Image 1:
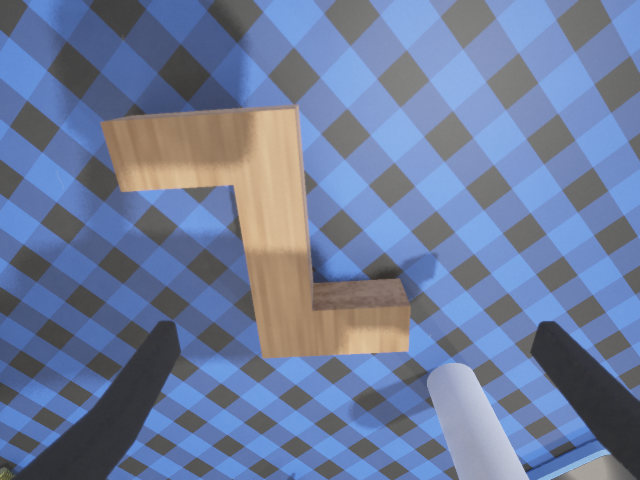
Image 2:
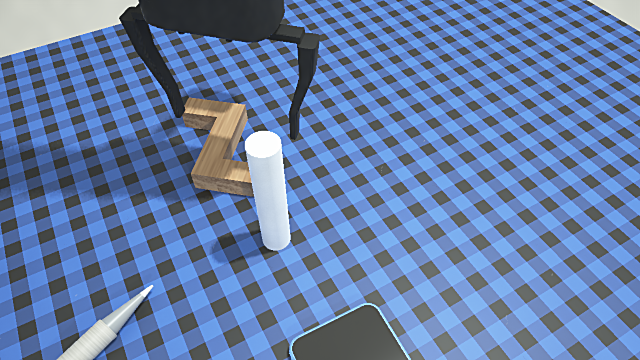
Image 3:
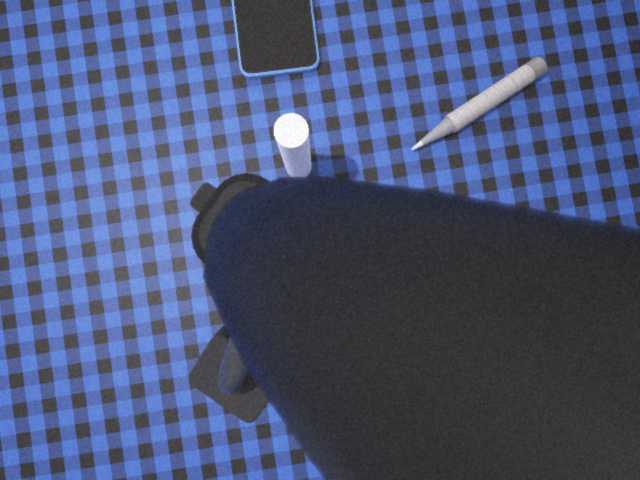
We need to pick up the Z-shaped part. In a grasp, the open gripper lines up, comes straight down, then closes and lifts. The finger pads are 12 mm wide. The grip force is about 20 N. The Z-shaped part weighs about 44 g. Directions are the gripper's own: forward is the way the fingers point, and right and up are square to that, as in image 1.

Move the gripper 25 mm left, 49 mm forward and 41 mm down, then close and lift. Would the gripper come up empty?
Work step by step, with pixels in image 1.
Open fingertips: (176, 339) and (397, 339)
Their height above the table: 5 mm
Way in: clear.
The fingers overlap it by 16 mm from their tips.
They only catch its edge, so the first finger pushes it aside.
Answer: Yes.
